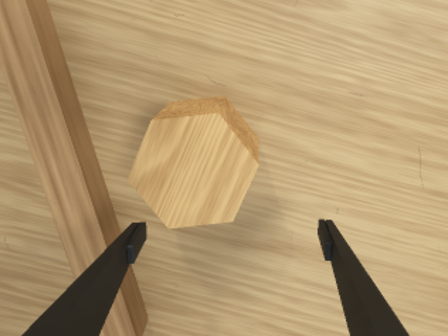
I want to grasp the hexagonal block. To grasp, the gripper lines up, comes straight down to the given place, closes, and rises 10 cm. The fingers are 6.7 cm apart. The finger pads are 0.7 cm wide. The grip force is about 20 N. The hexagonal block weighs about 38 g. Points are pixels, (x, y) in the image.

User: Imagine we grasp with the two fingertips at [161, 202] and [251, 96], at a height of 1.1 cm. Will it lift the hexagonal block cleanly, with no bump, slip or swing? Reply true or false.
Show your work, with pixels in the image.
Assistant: Way in: clear.
The fingers overlap it by 2.2 cm from their tips.
Width at the pads: 4.9 cm
Once gripped, the pads press on it about 15° from head-on.
Weight: about 38 g
Center of mass: [199, 156], 0.1 cm horizontally from the middle of where it's gripped
The pads can hold that.
Answer: true
